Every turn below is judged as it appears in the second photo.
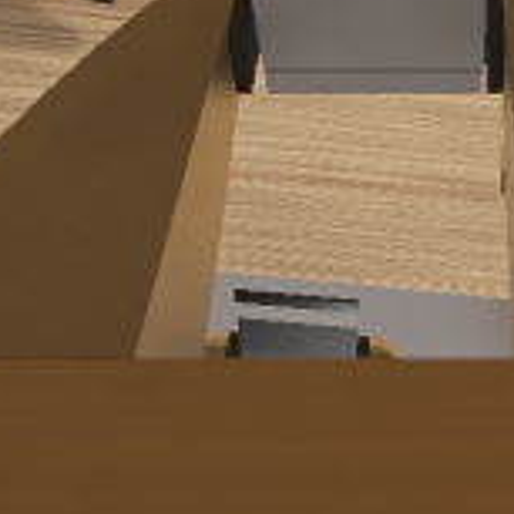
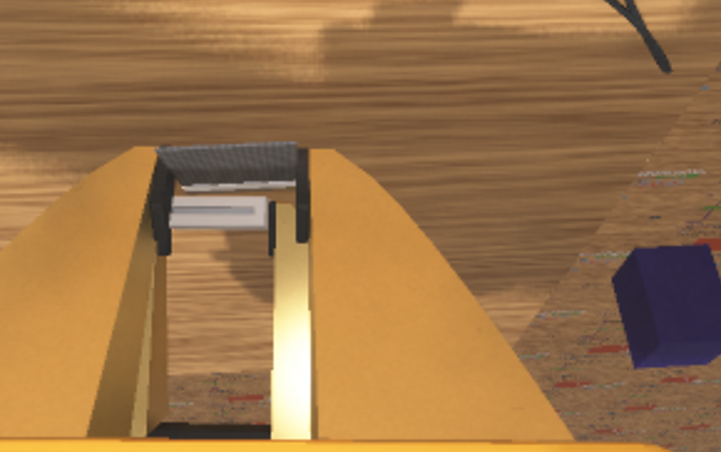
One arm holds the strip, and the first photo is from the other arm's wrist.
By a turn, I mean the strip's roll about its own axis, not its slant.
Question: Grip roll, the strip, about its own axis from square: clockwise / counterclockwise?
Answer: counterclockwise
